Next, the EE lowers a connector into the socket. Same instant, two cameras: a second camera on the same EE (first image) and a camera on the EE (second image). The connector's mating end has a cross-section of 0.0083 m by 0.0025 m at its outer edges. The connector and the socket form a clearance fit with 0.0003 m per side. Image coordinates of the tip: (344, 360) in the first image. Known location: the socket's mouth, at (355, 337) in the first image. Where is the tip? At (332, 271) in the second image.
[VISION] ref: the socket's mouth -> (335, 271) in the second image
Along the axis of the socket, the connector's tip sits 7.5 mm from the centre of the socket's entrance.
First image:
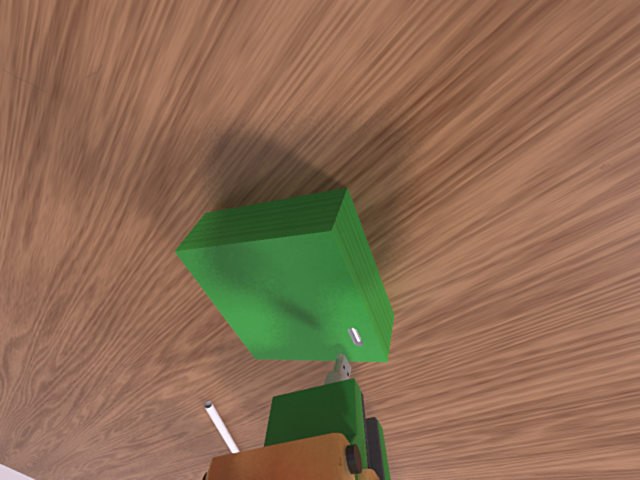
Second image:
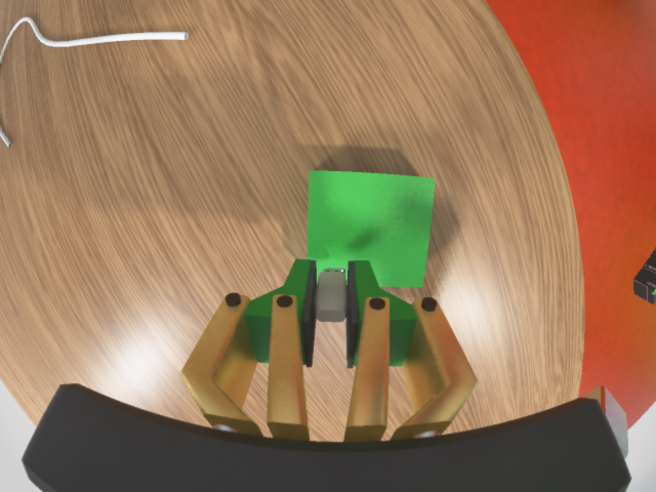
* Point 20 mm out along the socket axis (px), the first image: (342, 397)
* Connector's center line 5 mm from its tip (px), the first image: (340, 375)
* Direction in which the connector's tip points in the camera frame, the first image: [0.26, -0.64, 0.72]
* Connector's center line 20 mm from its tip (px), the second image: (331, 289)
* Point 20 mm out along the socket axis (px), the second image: (335, 288)
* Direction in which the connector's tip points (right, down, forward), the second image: [0.03, -0.25, 0.97]
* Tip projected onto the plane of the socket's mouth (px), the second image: (332, 265)
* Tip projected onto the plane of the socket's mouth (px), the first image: (349, 340)
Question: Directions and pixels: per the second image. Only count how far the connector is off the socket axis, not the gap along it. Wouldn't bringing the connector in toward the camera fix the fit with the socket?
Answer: No
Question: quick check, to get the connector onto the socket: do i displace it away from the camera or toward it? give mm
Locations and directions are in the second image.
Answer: away from the camera, 2.7 mm
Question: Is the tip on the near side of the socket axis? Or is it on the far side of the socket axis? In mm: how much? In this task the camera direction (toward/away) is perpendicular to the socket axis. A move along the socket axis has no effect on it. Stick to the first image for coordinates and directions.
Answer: 2.7 mm to the far side
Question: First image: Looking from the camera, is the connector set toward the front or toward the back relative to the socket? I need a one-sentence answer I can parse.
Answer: It is set toward the back.
